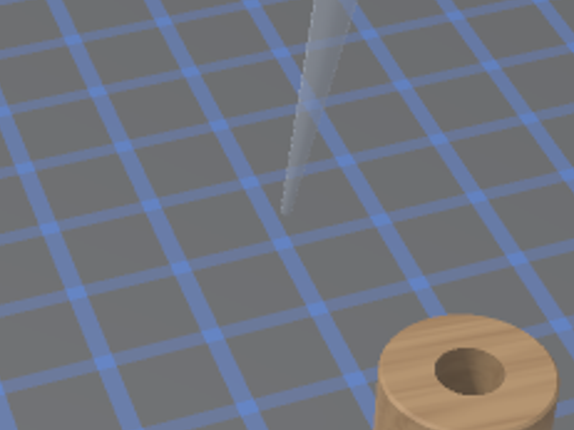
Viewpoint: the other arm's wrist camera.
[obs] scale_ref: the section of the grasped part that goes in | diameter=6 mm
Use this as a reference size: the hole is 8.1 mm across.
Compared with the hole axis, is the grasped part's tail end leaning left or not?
no
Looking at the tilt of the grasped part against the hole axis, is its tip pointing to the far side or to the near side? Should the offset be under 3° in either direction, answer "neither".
near side
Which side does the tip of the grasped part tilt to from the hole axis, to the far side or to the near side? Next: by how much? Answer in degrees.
near side, 7°
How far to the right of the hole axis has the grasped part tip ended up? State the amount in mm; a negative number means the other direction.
-23
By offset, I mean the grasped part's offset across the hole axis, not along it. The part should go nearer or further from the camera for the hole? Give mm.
Nearer, 25 mm.
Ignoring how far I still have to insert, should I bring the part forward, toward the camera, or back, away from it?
I should bring it forward.
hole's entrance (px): (469, 371)
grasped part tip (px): (285, 212)
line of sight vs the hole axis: 49°
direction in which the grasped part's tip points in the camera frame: [-0.26, 0.73, 0.63]
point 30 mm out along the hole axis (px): (498, 150)
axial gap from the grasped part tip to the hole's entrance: 1 mm
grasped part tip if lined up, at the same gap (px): (471, 362)
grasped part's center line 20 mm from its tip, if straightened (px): (289, 69)
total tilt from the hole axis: 12°
